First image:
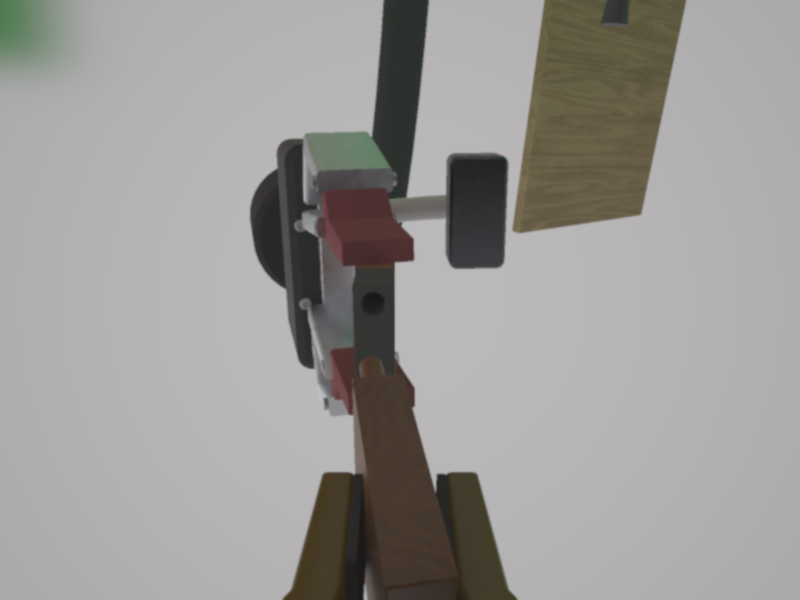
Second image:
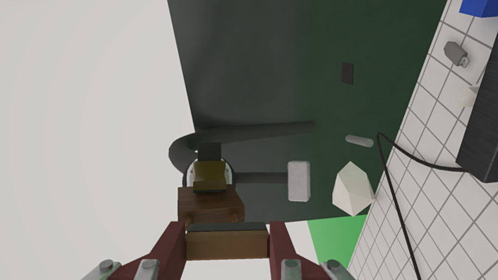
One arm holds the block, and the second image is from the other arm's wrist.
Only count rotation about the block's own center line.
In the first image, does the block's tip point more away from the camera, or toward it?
away
